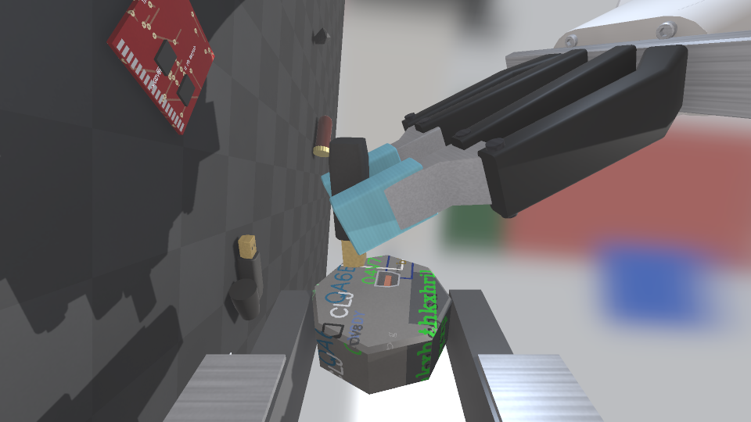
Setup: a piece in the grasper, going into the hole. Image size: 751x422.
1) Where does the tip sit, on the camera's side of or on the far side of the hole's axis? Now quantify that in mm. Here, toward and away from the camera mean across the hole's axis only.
Far side, 3 mm
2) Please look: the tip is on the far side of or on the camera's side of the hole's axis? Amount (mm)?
Far side, 3 mm
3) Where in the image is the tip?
[355, 261]
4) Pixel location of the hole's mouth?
[387, 278]
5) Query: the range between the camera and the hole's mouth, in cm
11.8 cm
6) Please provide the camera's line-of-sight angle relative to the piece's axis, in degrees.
55°
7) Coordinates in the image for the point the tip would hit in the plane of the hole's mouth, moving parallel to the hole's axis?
[356, 275]
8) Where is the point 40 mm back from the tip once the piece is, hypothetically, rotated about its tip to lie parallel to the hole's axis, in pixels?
[349, 157]
